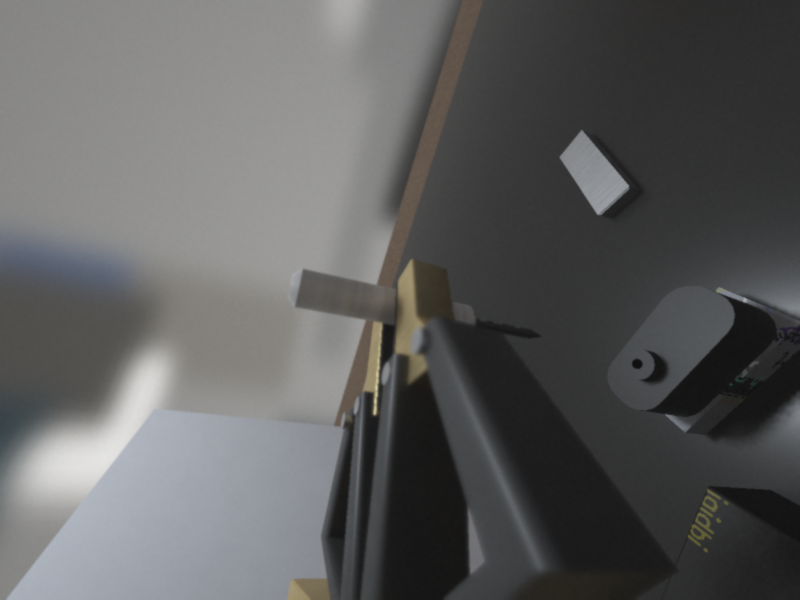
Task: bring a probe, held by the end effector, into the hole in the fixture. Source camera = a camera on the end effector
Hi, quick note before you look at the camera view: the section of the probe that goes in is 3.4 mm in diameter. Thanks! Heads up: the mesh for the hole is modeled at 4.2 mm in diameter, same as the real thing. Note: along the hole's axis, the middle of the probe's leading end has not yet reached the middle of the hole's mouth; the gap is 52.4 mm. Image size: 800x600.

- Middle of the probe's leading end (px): (540, 336)
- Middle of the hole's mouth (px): (637, 363)
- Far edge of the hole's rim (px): (631, 362)
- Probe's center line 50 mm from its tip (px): (406, 309)
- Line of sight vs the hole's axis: 34 degrees
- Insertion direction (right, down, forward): [0.93, 0.22, 0.30]
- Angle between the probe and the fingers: 86 degrees
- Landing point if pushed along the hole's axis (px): (646, 360)
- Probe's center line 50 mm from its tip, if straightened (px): (405, 304)
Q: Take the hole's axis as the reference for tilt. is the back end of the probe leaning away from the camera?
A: no
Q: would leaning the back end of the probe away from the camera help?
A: yes
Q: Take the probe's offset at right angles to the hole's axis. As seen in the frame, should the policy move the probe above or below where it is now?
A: Below
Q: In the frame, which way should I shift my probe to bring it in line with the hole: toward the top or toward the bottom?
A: bottom
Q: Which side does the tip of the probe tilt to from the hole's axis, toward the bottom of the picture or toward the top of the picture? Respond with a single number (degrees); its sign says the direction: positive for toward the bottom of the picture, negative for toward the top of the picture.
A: -1
